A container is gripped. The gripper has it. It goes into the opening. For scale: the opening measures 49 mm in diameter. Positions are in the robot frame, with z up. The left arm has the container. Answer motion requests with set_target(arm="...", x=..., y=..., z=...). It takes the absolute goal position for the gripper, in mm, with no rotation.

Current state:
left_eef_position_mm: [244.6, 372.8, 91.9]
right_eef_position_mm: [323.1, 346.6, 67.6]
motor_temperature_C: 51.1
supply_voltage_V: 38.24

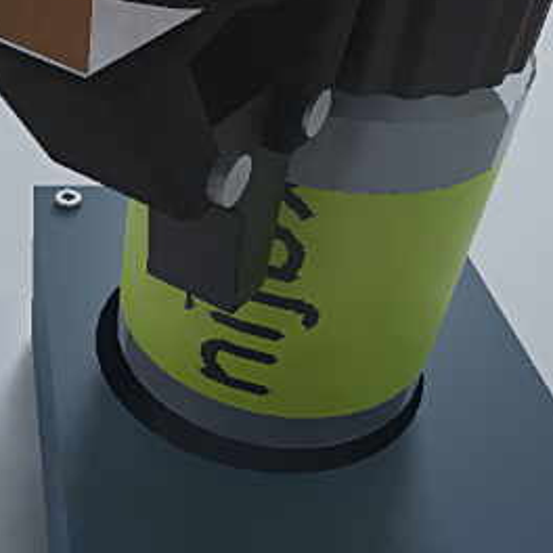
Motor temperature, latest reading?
51.1 C
